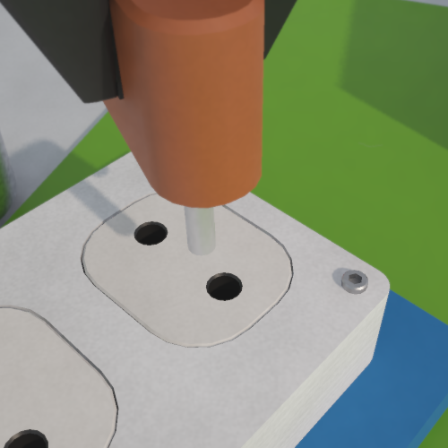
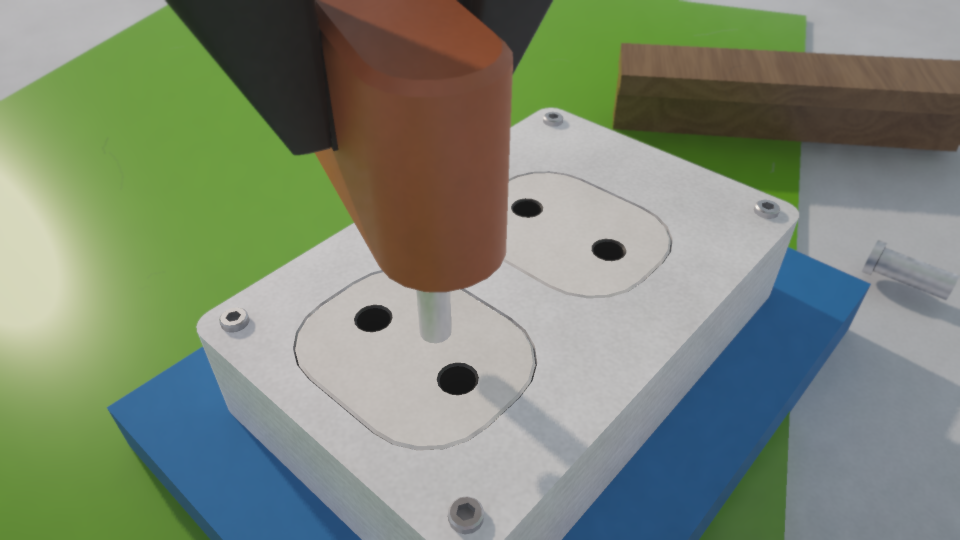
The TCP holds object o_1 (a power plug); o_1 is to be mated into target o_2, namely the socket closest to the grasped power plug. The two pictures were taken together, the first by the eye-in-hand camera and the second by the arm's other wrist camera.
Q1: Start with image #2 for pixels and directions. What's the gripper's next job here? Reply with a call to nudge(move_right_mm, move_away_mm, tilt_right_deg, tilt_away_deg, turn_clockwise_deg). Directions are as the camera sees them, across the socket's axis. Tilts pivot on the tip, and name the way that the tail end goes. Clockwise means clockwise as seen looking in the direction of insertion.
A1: nudge(-0.3, -0.2, 0, 1, -22)
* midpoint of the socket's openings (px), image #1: (186, 258)
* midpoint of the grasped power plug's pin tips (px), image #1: (179, 210)
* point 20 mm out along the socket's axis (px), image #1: (178, 173)
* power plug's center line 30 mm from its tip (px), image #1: (163, 46)
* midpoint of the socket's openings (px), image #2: (413, 347)
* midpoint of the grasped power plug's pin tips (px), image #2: (409, 290)
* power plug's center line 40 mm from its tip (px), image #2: (385, 22)
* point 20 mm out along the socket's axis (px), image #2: (403, 249)
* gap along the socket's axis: 12.1 mm
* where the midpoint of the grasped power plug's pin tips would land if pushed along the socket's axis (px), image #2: (415, 346)
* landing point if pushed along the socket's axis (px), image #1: (184, 259)
